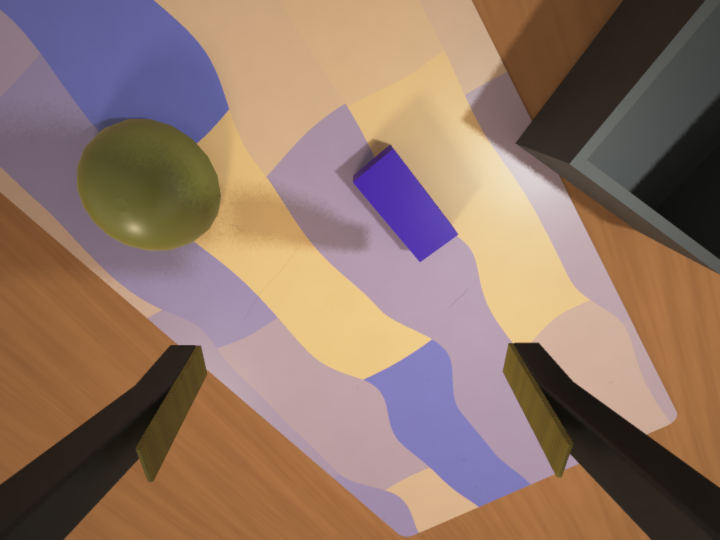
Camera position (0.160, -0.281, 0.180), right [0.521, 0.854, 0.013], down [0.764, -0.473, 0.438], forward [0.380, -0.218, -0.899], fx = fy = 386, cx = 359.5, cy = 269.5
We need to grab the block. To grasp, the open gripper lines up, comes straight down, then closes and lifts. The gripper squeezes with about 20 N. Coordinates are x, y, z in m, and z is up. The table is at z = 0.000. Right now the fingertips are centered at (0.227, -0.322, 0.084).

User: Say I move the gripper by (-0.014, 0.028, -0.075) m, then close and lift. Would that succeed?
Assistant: Yes.

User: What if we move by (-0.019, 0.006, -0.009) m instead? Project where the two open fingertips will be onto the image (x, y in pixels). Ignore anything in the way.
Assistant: (188, 291) and (489, 289)

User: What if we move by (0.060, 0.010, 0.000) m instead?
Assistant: (335, 458) and (591, 455)

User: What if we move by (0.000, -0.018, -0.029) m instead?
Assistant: (194, 331) and (435, 330)

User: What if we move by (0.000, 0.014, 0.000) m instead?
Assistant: (240, 340) and (548, 337)

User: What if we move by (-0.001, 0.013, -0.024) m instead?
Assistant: (253, 298) and (514, 296)

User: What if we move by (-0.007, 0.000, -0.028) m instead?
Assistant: (218, 298) and (472, 297)

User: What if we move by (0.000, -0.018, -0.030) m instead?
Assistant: (196, 329) and (435, 328)
